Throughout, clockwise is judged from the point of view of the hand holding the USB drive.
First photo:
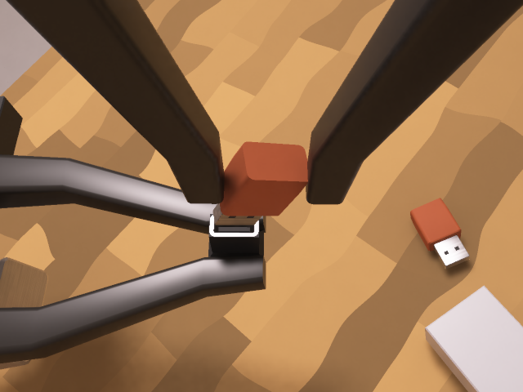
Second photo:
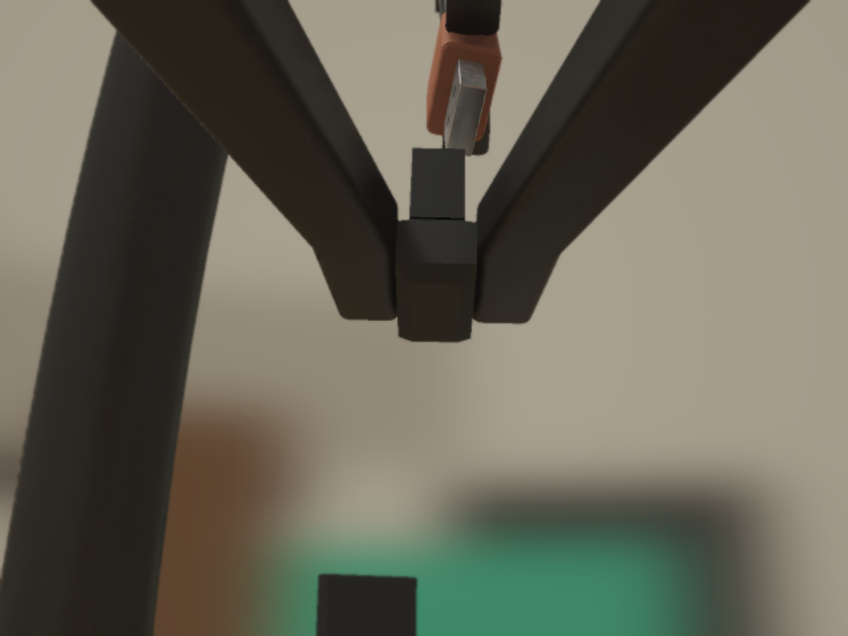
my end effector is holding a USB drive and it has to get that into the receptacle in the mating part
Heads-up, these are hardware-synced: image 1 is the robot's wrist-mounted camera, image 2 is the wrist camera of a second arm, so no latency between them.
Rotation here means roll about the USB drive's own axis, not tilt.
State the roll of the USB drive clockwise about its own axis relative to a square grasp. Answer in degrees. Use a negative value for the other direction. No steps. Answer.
-10
